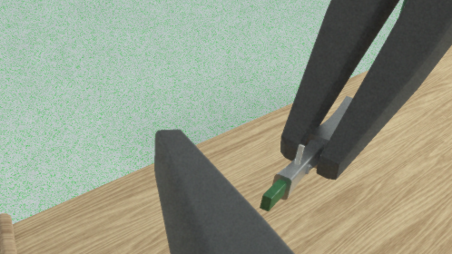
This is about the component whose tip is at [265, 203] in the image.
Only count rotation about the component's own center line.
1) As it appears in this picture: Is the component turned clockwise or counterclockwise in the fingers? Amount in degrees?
counterclockwise, 6.5°
